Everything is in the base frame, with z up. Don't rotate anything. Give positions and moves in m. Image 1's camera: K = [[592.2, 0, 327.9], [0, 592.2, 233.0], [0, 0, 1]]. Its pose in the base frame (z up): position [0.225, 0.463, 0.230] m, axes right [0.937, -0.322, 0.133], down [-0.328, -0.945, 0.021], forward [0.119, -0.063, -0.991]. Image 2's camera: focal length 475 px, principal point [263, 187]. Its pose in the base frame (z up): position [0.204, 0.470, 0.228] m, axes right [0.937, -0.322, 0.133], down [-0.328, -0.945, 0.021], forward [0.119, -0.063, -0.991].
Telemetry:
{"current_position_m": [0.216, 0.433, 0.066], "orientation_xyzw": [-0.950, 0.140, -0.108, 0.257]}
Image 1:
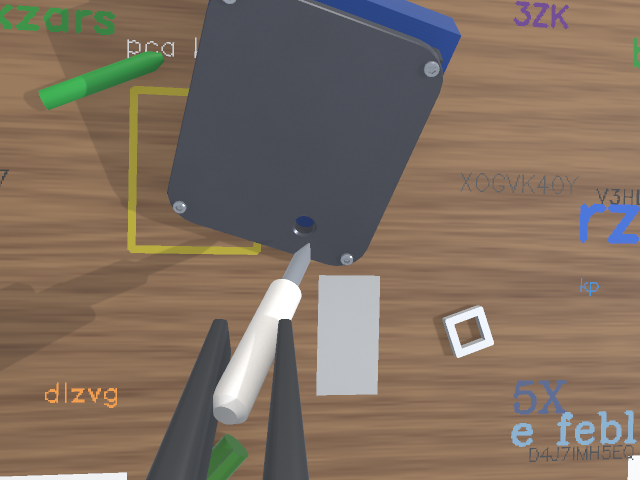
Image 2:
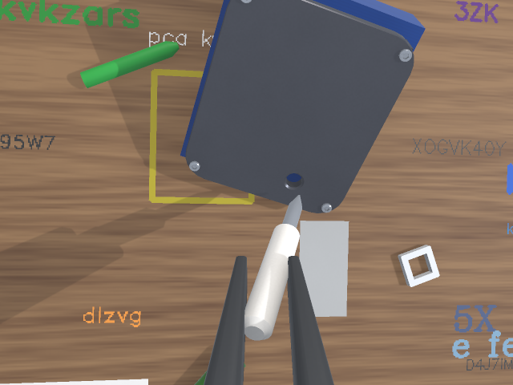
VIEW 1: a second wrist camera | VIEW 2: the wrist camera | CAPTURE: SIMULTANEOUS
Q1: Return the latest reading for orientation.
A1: [-0.950, 0.140, -0.108, 0.257]
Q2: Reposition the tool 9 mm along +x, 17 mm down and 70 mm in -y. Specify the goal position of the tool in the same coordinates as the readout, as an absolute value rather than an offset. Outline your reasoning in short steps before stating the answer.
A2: Now at [0.216, 0.433, 0.066]
Move by [0.009, -0.070, -0.017]
x: 0.216 + 0.009 = 0.225
y: 0.433 - 0.070 = 0.363
z: 0.066 - 0.017 = 0.049
=> [0.225, 0.363, 0.049]
